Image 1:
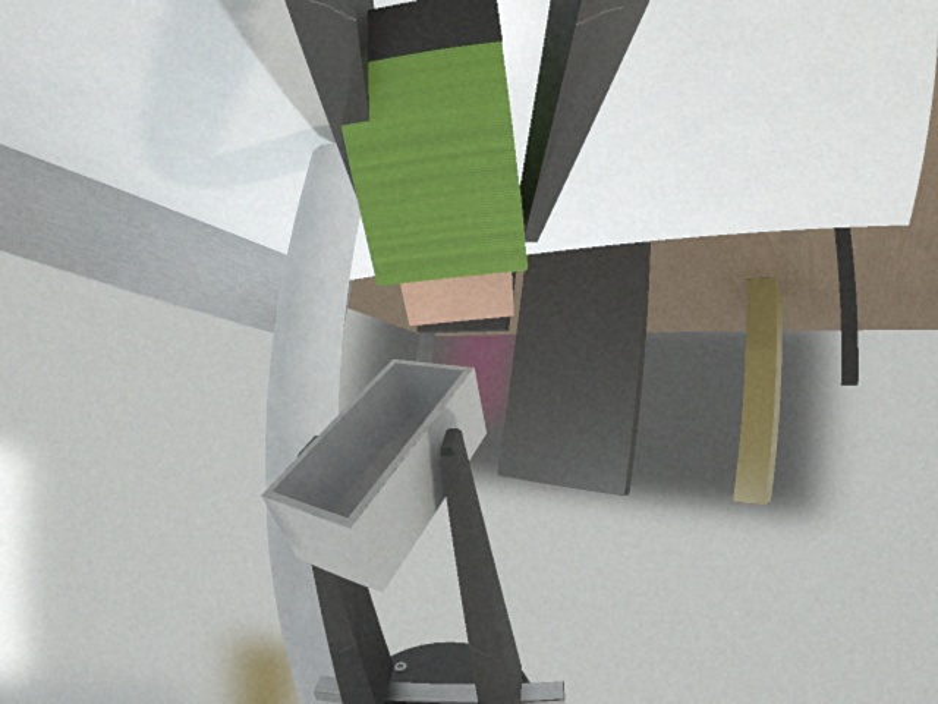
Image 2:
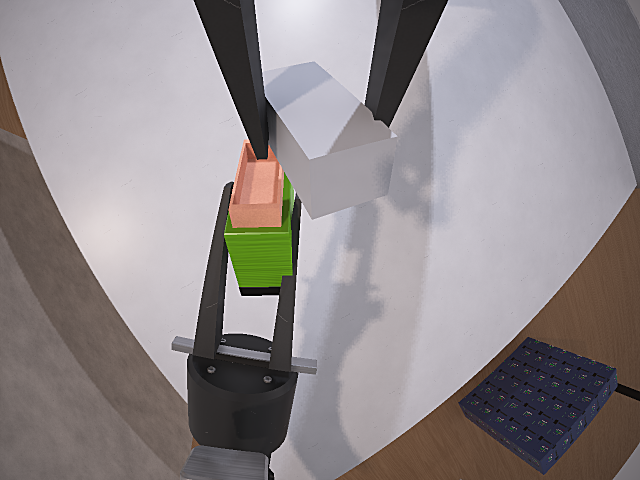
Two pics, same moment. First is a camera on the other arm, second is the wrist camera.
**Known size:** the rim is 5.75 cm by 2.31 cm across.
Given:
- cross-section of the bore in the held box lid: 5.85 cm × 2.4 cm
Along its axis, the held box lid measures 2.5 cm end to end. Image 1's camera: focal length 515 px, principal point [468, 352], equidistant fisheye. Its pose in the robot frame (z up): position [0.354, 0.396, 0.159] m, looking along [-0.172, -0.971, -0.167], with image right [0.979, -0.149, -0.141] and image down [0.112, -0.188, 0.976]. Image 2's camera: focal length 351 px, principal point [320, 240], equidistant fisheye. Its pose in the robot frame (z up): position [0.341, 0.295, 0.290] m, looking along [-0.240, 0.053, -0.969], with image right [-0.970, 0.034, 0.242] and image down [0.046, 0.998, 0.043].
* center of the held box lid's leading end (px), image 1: [375, 426]
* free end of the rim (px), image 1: [468, 267]
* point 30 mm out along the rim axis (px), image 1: [482, 361]
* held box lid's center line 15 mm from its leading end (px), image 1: [389, 468]
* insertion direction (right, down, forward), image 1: [-0.14, -0.84, -0.53]
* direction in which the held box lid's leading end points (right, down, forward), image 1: [-0.16, -0.86, -0.49]
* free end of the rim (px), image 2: [259, 169]
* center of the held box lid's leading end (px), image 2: [314, 154]
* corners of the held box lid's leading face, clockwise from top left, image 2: [256, 124], [315, 109], [387, 195], [311, 220]
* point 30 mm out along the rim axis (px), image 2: [253, 117]
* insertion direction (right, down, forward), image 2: [-0.02, 0.66, 0.75]
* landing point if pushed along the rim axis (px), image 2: [313, 207]
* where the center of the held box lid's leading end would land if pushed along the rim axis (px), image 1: [345, 331]

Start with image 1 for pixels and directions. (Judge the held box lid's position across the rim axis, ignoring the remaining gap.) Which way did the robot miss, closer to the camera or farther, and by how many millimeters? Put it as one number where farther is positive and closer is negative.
-21.3 mm

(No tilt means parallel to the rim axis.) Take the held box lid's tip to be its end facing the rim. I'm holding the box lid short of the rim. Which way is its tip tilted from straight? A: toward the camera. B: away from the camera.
B

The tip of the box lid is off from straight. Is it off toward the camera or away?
away

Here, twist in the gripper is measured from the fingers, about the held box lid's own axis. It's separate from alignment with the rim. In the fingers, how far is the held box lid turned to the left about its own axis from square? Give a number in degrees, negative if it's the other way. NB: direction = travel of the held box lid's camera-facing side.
+22

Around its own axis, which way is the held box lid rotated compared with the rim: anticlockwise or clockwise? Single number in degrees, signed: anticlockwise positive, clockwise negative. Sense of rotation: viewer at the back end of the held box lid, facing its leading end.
+22
